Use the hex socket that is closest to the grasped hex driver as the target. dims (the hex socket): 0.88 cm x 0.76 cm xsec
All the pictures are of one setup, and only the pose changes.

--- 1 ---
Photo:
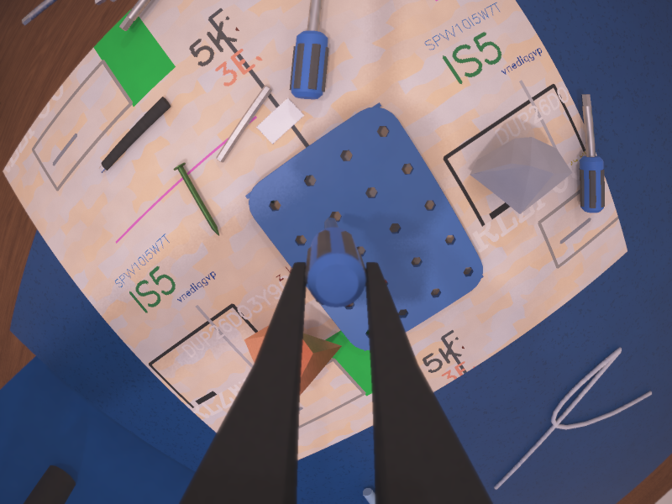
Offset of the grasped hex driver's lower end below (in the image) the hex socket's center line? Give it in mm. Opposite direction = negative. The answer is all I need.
-3.3
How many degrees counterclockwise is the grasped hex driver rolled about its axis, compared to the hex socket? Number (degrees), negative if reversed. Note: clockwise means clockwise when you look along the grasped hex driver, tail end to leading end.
-16
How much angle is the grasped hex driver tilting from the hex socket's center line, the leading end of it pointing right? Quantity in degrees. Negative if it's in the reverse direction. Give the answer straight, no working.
-1
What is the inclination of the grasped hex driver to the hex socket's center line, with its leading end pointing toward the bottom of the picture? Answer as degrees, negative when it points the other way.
0
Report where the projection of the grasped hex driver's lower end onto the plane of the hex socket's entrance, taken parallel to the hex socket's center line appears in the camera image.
(330, 212)
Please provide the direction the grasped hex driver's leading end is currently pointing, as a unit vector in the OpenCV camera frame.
[-0.04, -0.30, 0.95]

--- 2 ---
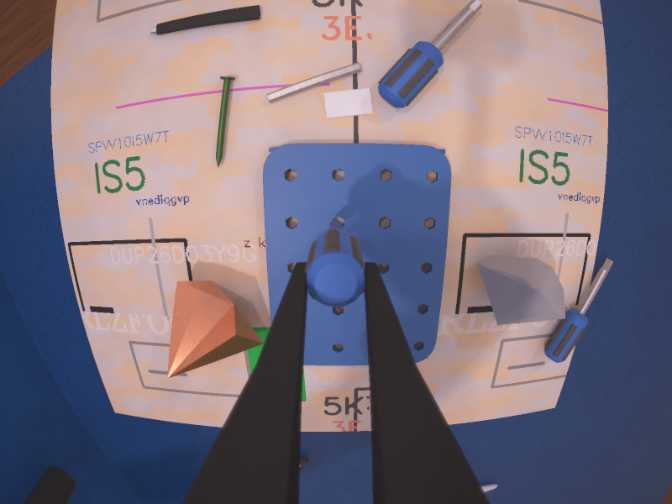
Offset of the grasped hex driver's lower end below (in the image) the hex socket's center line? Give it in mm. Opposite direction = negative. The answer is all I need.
-1.2
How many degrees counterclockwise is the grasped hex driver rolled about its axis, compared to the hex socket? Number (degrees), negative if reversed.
0
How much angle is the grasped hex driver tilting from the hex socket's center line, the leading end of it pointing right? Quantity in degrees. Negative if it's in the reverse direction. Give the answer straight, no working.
0
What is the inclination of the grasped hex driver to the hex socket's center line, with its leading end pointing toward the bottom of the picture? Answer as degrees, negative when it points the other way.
0
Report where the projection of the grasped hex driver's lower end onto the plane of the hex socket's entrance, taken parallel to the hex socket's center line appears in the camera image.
(335, 220)
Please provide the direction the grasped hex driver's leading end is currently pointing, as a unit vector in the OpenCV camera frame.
[0.00, -0.29, 0.96]

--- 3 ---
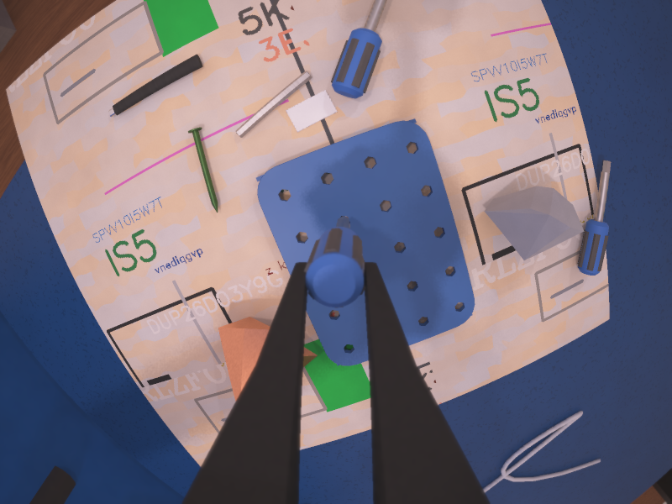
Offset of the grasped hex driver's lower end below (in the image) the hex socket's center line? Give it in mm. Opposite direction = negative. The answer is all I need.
-4.1
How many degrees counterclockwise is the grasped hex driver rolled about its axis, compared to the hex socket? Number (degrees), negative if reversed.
-20
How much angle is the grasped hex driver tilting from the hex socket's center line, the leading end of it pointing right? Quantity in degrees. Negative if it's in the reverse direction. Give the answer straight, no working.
+5
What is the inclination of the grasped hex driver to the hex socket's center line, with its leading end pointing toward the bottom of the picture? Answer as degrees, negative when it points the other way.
-2
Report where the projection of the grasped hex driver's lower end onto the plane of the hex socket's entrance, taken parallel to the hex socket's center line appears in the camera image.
(341, 215)
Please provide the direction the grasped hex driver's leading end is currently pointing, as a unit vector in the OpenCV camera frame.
[0.06, -0.31, 0.95]

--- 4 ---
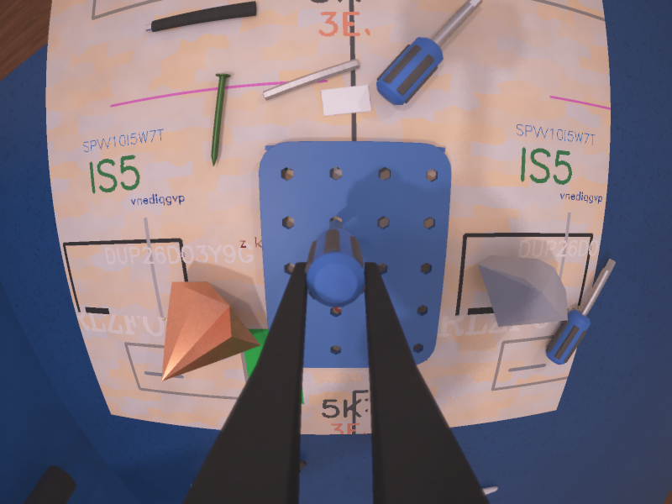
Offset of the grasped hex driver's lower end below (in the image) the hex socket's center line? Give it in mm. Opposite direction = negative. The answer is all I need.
0.0
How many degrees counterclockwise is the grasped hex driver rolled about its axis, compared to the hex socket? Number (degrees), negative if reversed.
0
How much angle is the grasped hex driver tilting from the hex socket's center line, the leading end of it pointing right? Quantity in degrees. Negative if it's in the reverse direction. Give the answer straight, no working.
0
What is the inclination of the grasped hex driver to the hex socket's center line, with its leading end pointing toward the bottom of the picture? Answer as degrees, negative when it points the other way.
0
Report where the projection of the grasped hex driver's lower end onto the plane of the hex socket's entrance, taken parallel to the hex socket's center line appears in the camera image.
(335, 222)
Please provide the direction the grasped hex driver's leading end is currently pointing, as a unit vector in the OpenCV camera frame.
[0.00, -0.29, 0.96]

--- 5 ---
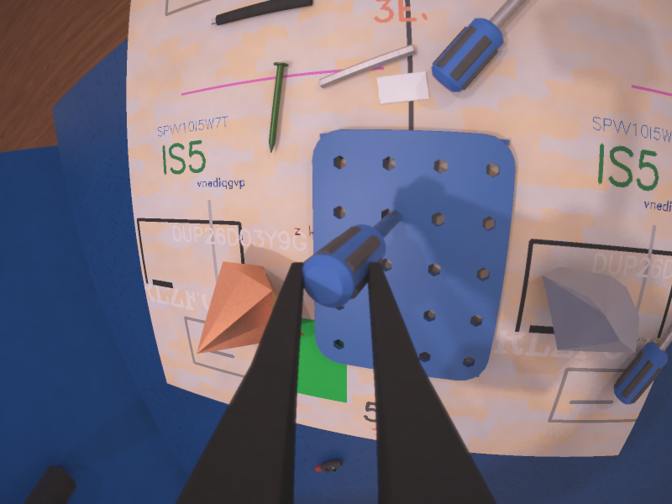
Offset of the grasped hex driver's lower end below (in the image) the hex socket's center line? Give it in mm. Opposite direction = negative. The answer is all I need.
0.0
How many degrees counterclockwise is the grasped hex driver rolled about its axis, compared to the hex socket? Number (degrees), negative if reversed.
0
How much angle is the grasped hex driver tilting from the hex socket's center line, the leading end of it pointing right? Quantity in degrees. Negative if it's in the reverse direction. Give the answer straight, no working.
+6
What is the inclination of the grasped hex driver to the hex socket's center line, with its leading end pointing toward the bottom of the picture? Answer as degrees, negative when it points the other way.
-5
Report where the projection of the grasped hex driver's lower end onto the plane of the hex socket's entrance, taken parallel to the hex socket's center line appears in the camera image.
(395, 216)
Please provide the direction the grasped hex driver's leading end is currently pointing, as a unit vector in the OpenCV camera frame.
[0.41, -0.34, 0.85]

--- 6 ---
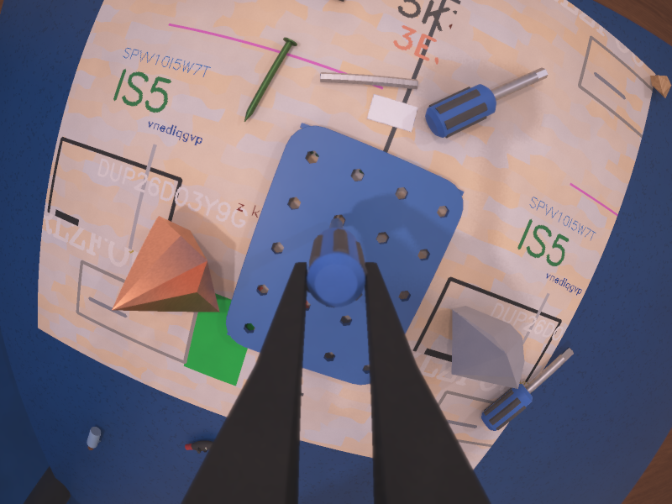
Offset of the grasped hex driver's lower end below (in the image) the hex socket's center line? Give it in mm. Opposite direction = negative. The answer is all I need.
+0.7
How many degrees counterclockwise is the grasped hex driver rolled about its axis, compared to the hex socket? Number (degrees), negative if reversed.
+4
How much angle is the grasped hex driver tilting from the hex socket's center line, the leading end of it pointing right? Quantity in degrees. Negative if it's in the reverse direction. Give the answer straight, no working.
+1
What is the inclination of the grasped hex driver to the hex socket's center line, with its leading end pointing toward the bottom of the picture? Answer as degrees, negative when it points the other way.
-3
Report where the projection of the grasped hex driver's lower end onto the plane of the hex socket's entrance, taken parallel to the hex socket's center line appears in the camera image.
(336, 221)
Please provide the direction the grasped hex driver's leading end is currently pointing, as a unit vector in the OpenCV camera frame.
[0.00, -0.29, 0.96]

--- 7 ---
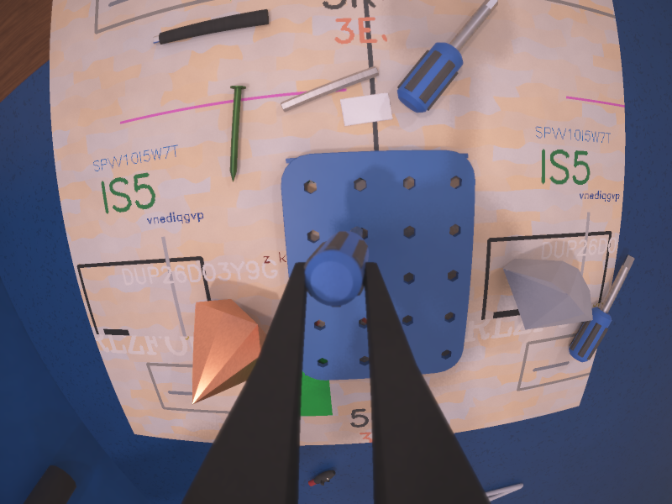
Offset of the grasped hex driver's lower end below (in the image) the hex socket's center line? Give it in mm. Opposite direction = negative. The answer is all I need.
-2.0
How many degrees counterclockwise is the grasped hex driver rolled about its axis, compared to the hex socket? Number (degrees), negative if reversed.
-5
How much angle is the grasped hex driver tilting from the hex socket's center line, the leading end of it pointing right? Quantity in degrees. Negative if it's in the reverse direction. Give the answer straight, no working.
+9
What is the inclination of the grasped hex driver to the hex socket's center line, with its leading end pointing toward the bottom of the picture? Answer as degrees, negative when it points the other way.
+3
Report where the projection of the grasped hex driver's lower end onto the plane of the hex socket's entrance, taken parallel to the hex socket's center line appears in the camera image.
(356, 231)
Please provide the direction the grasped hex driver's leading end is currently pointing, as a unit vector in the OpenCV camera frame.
[0.15, -0.23, 0.96]
